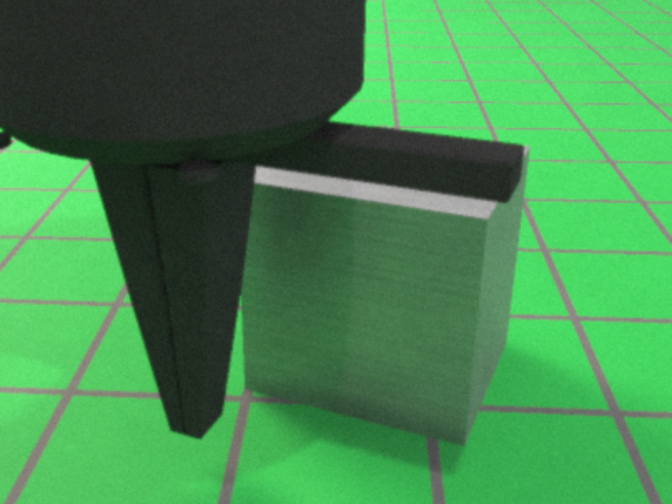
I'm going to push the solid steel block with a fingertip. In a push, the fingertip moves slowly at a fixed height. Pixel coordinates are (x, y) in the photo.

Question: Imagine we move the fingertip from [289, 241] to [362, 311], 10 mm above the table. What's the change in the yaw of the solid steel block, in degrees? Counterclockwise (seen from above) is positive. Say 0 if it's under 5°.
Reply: 0
